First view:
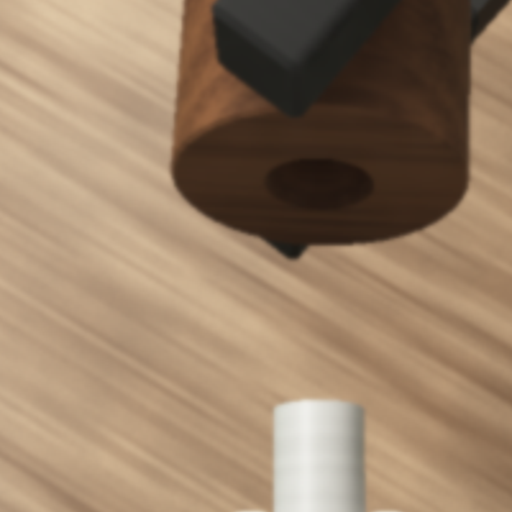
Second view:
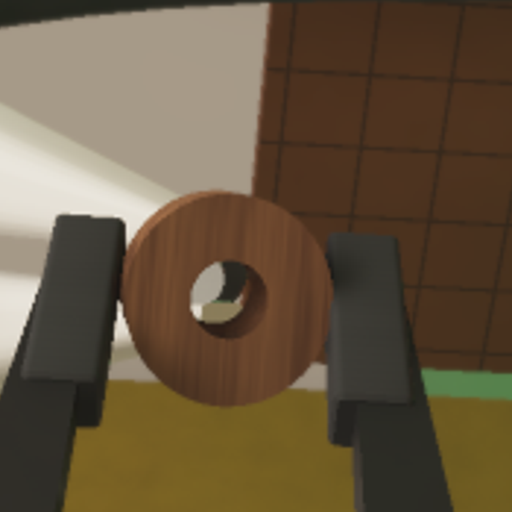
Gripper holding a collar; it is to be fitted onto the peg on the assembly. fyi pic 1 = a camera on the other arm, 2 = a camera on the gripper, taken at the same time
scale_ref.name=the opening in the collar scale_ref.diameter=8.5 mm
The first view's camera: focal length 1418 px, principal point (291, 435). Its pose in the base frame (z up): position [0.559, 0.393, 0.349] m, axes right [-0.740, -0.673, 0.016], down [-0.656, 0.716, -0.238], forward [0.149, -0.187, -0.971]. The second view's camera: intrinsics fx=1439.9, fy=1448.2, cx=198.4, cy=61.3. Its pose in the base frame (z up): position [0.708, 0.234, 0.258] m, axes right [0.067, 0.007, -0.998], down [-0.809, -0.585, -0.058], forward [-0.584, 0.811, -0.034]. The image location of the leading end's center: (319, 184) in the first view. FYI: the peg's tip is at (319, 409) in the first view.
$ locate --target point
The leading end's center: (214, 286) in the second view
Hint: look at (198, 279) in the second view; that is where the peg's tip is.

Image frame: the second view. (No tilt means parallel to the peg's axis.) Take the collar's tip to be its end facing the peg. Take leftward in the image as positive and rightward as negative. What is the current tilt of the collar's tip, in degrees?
6°
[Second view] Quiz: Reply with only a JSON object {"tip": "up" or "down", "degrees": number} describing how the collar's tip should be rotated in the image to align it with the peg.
{"tip": "down", "degrees": 3}
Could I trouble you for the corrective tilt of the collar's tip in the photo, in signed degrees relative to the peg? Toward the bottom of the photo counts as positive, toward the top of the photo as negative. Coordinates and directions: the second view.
+3°
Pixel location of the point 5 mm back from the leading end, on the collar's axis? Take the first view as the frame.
(321, 126)
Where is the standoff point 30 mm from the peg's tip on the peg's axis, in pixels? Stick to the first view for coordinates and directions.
(317, 26)
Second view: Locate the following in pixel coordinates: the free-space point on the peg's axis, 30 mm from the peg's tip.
(194, 288)
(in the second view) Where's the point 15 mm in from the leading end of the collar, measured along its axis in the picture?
(229, 299)
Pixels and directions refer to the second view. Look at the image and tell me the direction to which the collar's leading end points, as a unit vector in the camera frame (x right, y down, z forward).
[-0.09, 0.06, 0.99]
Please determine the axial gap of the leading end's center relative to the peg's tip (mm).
18 mm
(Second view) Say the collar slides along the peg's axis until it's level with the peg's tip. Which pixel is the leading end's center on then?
(215, 281)
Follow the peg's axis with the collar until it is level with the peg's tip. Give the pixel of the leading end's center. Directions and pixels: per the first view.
(320, 415)
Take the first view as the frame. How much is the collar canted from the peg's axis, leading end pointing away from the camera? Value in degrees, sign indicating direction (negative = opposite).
-6
